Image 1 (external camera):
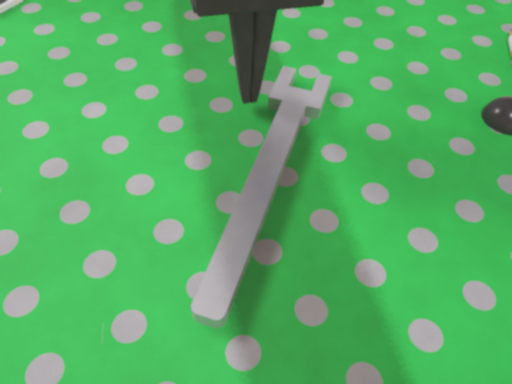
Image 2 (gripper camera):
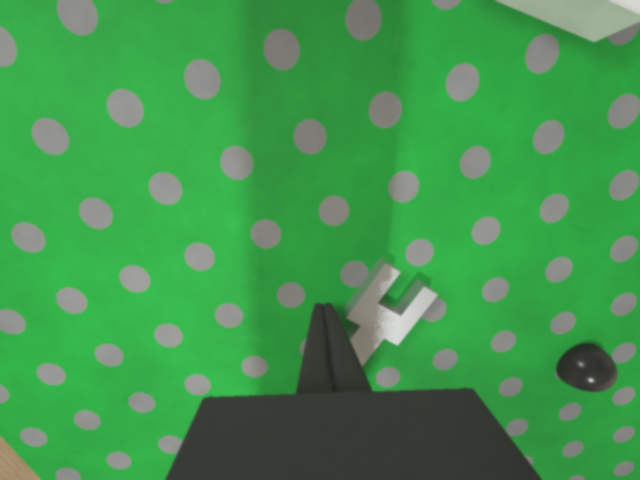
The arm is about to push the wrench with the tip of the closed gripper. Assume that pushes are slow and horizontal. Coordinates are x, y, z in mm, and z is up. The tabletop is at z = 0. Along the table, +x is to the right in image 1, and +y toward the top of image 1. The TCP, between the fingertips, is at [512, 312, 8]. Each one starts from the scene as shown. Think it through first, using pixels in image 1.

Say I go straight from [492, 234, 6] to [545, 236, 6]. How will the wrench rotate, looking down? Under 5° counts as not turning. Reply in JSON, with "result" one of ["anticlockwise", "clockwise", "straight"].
Center of mass: [271, 160]
Path: [221, 167] to [291, 167]
Looking along the push, its line passes 8 mm right of the center of mass.
Pushing on the right turns it counterclockwise.
Answer: {"result": "anticlockwise"}

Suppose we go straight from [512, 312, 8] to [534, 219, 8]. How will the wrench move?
Center of mass: [271, 160]
Path: [248, 99] to [278, 182]
Looking along the push, its line passes 2 mm right of the center of mass.
That leaves almost no lever to turn it.
Answer: It slides along with almost no turn.
